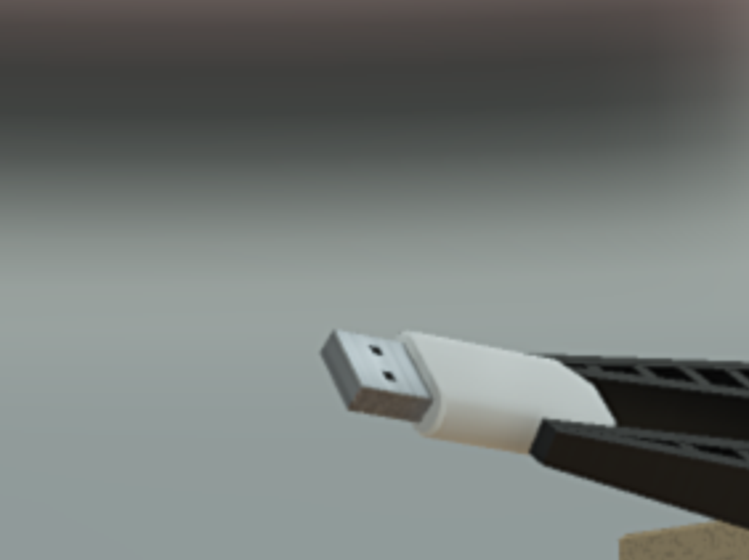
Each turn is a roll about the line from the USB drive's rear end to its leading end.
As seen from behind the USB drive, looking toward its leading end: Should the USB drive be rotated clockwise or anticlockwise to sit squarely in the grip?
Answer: clockwise
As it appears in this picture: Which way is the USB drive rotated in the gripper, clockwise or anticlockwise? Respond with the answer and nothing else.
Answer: clockwise
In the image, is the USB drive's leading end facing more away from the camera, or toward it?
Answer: toward
